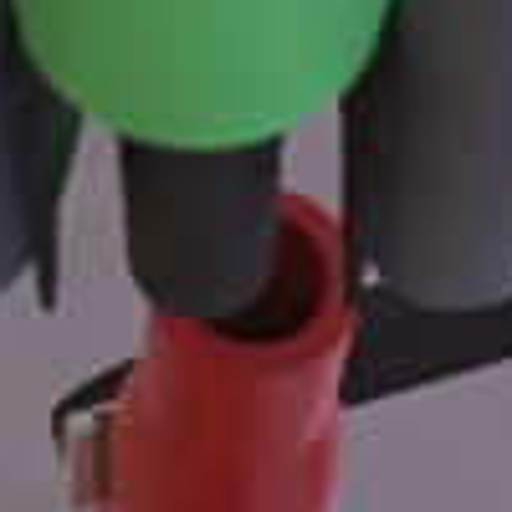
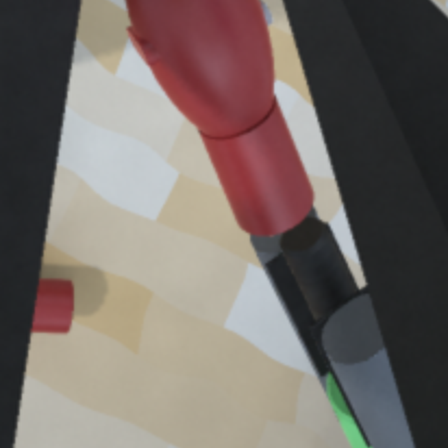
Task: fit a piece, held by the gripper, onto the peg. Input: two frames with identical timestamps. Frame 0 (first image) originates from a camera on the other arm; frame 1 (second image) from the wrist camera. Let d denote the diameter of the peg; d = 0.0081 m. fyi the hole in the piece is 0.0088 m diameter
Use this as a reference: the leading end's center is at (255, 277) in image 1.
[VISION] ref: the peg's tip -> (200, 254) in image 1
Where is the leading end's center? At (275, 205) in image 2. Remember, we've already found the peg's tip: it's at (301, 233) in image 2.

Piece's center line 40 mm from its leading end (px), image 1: (218, 493)
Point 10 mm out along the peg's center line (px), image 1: (200, 316)
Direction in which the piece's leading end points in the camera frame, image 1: [0.05, -0.37, -0.93]
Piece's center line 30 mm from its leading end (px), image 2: (206, 38)
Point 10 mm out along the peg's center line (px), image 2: (278, 185)
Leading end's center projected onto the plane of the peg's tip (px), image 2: (298, 255)
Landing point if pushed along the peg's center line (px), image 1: (259, 213)
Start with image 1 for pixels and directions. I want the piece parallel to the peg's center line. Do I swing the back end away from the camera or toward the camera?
Away
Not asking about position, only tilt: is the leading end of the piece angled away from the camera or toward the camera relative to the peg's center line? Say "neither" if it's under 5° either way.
neither
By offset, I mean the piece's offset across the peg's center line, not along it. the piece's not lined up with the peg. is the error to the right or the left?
to the right
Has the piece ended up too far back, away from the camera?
Yes
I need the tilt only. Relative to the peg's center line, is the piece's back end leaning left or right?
Left
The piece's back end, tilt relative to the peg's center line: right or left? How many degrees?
Left, 2.6°
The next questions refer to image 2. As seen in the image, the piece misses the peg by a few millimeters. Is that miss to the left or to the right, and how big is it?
To the left, 2 mm
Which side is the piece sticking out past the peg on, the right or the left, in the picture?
left
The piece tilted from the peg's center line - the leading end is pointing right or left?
Left
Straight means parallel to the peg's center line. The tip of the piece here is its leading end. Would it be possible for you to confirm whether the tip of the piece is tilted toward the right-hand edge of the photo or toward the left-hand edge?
It is tilted toward the left-hand edge.
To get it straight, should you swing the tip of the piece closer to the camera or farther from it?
farther
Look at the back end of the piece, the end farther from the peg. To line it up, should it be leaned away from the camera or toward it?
Toward it
